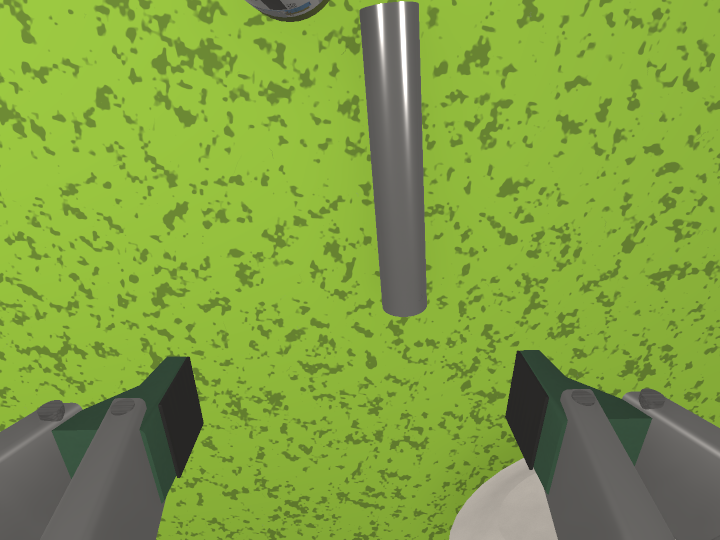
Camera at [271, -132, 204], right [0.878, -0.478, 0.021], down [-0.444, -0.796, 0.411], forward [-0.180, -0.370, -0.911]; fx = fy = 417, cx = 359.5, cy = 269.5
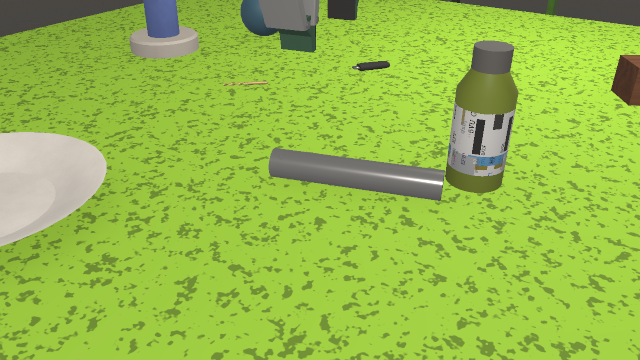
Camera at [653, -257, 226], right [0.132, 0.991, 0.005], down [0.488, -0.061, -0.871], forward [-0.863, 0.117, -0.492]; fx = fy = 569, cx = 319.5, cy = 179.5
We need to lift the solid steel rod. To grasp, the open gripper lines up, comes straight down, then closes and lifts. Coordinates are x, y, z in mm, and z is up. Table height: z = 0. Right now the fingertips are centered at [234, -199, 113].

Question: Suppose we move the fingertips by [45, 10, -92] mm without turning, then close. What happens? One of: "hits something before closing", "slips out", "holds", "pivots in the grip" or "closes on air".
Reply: slips out

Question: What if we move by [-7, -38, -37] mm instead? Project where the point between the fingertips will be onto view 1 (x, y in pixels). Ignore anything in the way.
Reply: [384, 398]

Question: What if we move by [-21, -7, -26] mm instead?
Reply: [309, 374]

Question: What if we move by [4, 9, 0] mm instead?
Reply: [353, 360]

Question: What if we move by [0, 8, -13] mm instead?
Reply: [341, 338]

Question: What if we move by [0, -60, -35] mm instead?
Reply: [425, 433]

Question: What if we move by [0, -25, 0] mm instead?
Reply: [395, 446]

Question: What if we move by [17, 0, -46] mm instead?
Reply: [393, 286]

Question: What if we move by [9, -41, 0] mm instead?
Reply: [444, 468]
